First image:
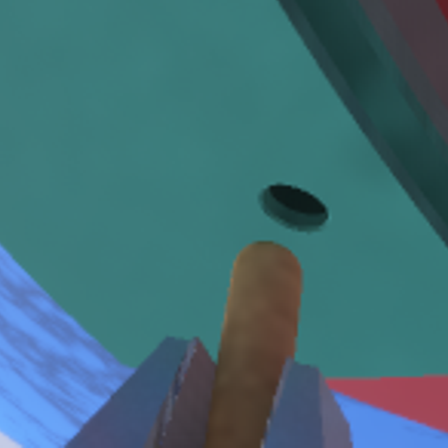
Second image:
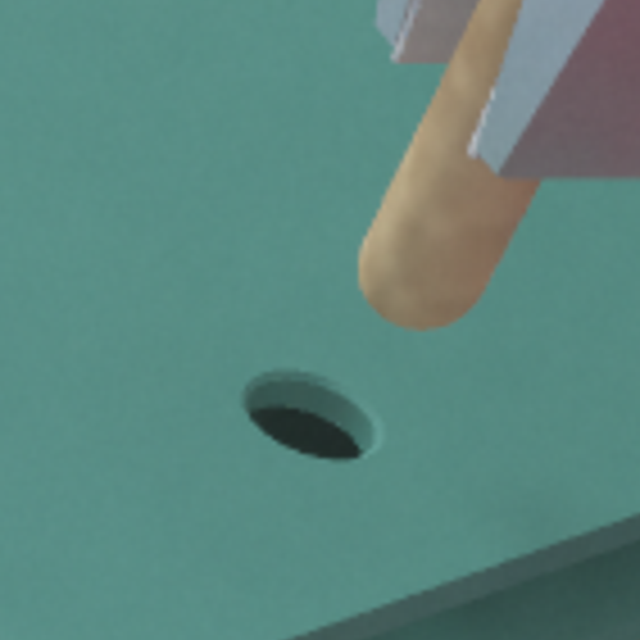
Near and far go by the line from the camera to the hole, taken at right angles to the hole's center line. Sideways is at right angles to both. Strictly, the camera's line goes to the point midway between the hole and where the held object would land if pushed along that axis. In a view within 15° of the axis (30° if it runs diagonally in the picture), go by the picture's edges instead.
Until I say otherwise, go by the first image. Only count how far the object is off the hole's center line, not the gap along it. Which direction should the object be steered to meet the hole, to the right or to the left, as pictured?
It should be steered to the right.
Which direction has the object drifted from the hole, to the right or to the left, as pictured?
It has drifted to the left.
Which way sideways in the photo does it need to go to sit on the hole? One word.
right
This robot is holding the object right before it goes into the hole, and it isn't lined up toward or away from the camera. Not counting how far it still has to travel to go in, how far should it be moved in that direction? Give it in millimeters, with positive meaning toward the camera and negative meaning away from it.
-2.9 mm
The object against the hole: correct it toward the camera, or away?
away
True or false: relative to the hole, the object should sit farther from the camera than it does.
True
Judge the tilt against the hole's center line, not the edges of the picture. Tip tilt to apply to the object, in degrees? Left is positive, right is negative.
-9°
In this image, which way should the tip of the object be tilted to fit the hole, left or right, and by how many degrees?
Right, 9 degrees
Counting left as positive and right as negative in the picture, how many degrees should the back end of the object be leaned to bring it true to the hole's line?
9°
